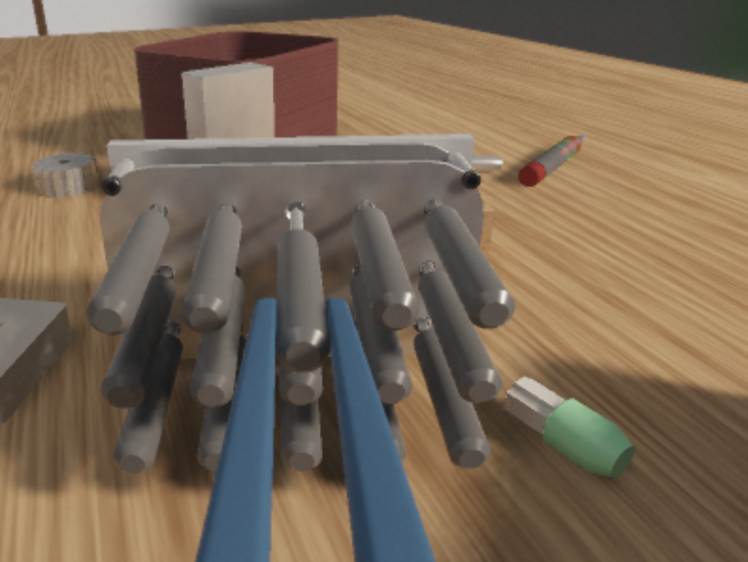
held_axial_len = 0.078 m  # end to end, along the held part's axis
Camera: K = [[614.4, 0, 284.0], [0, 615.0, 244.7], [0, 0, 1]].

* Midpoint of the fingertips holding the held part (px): (301,305)
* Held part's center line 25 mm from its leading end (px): (297,241)
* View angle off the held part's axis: 20°
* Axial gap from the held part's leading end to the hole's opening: 1 mm
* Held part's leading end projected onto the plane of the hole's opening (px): (295,206)
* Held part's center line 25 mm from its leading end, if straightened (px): (297,244)
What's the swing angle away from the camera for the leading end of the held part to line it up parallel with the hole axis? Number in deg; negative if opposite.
-2
